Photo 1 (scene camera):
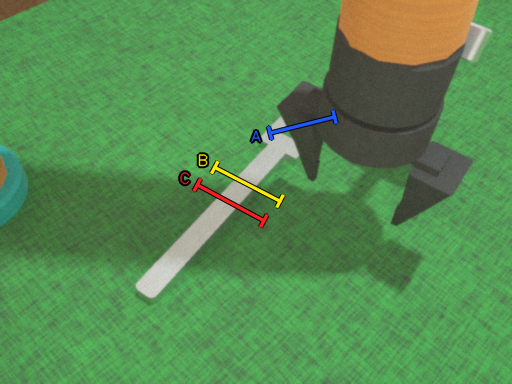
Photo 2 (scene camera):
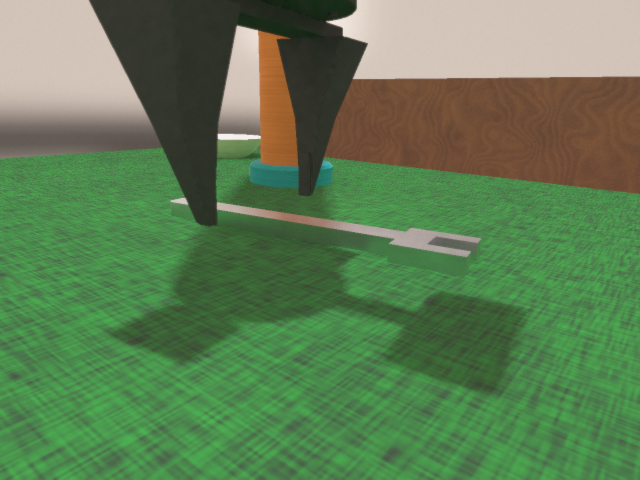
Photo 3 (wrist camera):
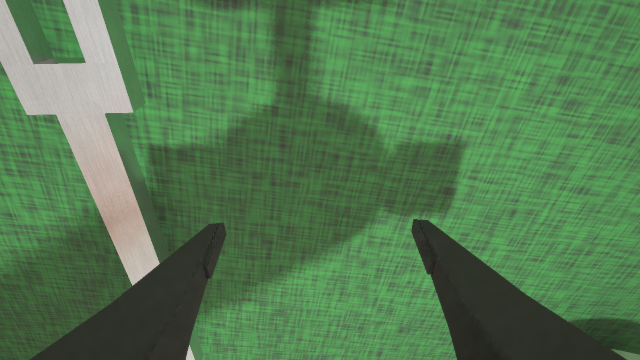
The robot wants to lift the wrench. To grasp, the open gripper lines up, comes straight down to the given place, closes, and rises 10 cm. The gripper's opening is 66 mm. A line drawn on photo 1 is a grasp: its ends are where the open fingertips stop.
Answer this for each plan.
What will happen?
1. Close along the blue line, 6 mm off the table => A finger hits the wrench on the way in.
